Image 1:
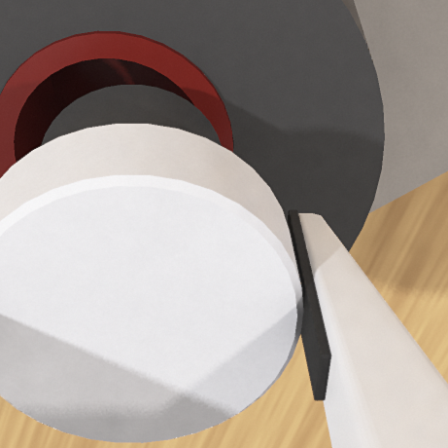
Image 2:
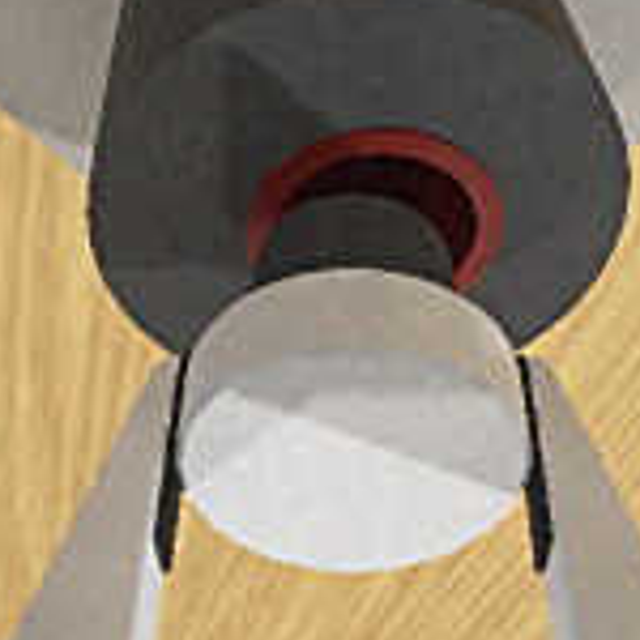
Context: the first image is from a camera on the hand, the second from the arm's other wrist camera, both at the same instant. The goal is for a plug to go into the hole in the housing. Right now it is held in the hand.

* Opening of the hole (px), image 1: (110, 151)
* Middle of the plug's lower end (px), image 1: (131, 168)
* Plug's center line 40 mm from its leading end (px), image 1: (131, 318)
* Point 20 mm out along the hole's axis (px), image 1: (97, 205)
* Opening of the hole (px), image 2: (375, 235)
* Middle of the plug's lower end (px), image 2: (353, 273)
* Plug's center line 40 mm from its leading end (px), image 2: (353, 466)
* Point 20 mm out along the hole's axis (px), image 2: (388, 324)
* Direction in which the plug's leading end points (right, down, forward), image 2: [0.00, -0.72, 0.70]
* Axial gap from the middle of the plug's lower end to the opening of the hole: 8 mm
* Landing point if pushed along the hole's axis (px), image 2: (349, 240)
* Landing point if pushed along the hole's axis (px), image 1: (134, 148)
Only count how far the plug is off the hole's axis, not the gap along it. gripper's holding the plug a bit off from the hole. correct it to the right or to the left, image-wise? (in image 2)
to the right
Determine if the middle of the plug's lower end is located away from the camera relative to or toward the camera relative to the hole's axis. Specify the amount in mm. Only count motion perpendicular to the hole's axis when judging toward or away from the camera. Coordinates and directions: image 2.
0 mm
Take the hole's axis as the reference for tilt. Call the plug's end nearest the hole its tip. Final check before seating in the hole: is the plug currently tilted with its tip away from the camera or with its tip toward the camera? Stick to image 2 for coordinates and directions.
It is tilted with its tip 5° away from the camera.
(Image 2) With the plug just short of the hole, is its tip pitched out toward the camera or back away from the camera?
Back away from the camera
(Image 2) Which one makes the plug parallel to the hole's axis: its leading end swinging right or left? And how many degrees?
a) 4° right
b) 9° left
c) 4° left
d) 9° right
c
